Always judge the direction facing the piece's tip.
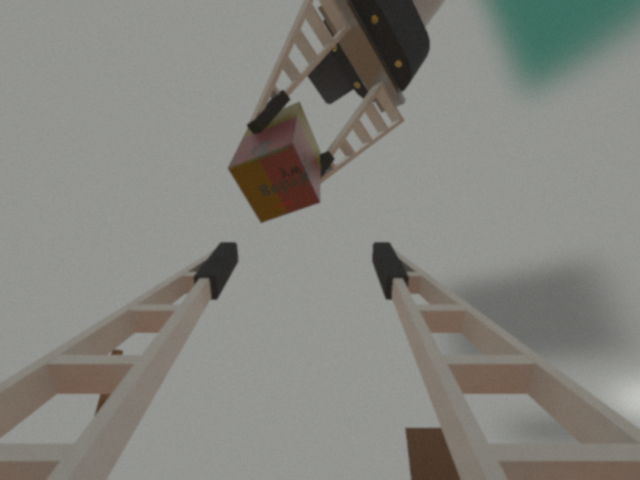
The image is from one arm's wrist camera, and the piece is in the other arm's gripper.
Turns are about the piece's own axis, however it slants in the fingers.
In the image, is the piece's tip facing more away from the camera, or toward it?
Toward
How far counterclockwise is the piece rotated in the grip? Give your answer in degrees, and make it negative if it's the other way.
-14
